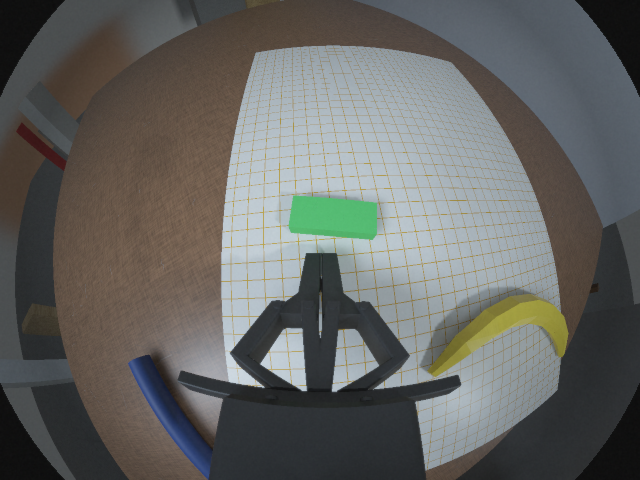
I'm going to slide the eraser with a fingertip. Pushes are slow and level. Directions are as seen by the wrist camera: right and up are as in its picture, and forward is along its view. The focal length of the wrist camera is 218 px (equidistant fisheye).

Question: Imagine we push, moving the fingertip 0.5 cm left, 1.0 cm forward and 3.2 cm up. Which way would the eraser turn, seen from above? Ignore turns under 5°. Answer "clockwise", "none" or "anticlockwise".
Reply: clockwise
